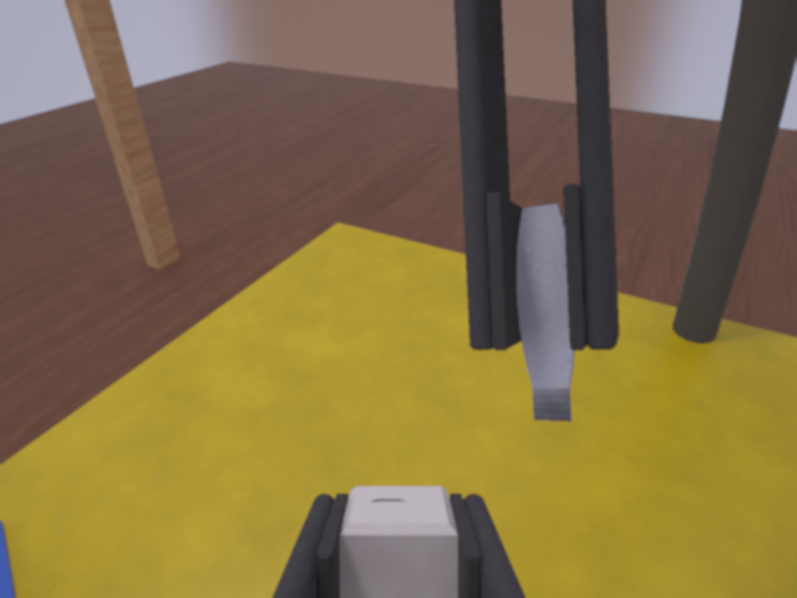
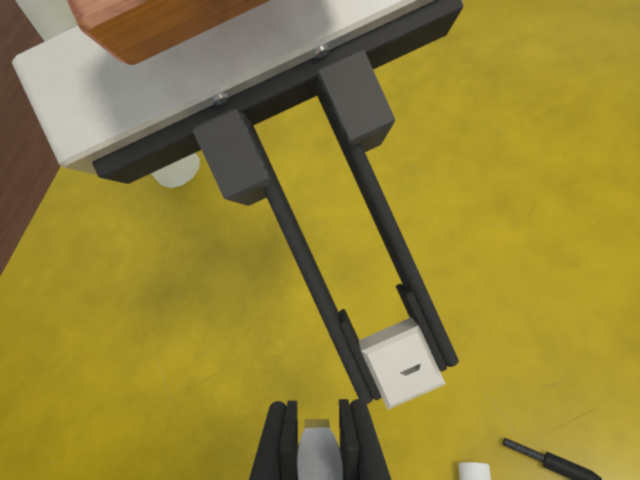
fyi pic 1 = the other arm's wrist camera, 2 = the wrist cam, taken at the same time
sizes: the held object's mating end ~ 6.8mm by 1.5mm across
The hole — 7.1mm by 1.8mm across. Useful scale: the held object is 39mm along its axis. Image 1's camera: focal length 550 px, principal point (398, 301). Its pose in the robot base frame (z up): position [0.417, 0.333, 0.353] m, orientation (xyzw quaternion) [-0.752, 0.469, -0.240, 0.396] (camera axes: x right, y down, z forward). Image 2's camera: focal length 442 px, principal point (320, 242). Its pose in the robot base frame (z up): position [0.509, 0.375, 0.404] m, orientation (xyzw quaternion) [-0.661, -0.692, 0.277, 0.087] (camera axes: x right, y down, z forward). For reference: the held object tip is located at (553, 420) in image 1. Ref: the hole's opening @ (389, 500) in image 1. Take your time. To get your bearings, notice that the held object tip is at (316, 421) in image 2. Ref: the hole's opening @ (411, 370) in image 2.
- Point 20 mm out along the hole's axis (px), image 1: (389, 395)
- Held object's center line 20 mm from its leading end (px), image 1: (546, 311)

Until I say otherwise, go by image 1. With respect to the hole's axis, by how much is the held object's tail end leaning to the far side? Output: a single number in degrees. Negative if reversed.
+2.4
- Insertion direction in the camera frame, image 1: [0.00, 1.00, 0.02]
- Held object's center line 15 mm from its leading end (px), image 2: (318, 448)
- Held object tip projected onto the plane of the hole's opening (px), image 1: (552, 507)

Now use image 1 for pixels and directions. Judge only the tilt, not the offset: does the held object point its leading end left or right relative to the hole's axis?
Right

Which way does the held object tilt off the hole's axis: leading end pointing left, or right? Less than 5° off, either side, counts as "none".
none

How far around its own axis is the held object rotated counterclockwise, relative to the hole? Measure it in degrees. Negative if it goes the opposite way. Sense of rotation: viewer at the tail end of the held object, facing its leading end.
-24.8

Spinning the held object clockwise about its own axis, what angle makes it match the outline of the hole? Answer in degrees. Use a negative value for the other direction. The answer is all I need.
-24.8
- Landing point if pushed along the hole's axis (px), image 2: (318, 400)
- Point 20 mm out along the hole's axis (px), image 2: (424, 392)

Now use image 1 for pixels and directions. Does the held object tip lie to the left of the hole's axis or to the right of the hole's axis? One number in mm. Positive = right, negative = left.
+30.4

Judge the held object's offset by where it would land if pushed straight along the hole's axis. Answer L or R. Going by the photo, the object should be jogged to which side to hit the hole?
L

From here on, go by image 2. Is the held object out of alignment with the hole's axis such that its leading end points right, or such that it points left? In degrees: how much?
3.5° left

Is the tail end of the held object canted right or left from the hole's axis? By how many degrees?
3.5° right
